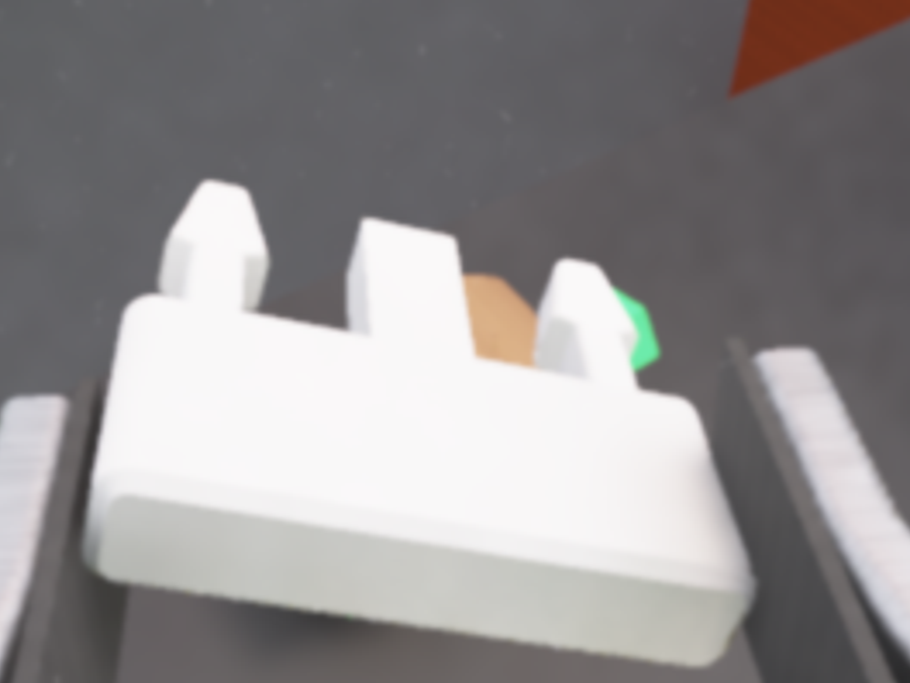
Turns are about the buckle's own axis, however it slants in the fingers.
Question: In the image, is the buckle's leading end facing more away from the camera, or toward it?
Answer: away
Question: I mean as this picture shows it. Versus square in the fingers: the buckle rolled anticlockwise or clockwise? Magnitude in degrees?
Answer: clockwise, 17.5°
